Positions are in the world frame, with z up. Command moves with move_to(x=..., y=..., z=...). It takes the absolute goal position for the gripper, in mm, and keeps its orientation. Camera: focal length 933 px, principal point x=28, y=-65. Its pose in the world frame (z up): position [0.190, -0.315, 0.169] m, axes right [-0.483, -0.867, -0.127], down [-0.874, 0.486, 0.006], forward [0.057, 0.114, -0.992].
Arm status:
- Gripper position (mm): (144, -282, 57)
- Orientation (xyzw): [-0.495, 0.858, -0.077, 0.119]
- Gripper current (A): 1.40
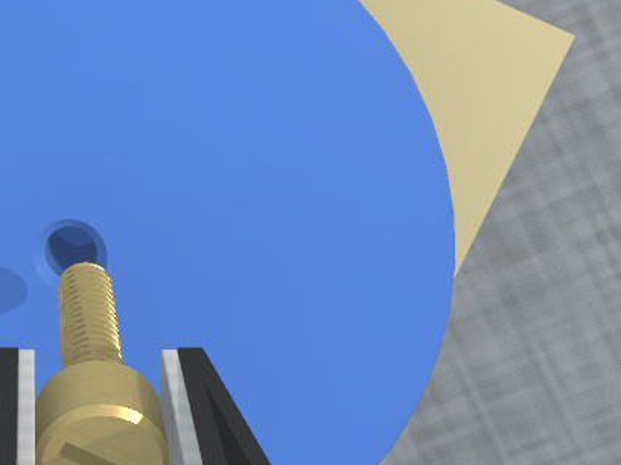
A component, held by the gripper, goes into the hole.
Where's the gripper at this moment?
(144, -282, 57)

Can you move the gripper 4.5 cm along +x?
move_to(x=189, y=-282, z=57)
